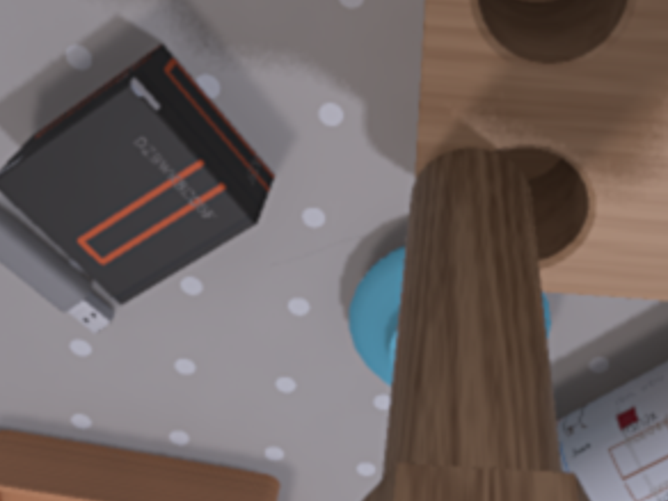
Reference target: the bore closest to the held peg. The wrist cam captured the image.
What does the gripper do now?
Shift the held peg 13.2 mm right and 4.2 mm farther from the camera. Then push it straight in.
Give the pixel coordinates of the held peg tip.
(471, 202)
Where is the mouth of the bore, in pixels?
(523, 211)
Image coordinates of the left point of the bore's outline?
(457, 214)
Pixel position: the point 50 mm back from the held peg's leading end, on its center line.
(471, 324)
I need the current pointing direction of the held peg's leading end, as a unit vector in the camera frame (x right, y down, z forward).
[-0.01, -0.60, 0.80]
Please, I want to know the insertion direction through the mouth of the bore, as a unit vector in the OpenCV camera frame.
[-0.01, -0.58, 0.81]
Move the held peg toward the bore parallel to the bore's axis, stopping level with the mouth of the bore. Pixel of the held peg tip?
(471, 199)
